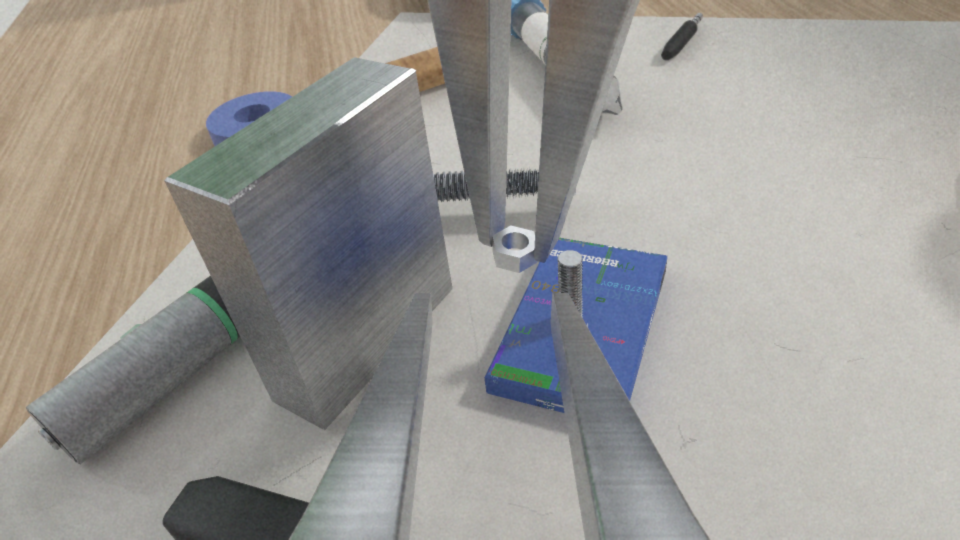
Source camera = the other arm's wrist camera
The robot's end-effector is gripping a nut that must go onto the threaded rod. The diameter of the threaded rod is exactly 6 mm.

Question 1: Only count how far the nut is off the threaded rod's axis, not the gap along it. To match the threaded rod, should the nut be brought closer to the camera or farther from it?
Farther

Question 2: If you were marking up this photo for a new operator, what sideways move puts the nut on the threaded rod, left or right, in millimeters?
Right, 12.9 mm

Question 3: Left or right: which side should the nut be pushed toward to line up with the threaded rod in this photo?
right

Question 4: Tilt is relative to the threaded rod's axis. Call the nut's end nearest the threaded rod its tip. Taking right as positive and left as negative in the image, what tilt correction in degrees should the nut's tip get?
5°

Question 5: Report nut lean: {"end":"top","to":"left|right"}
{"end":"top","to":"right"}
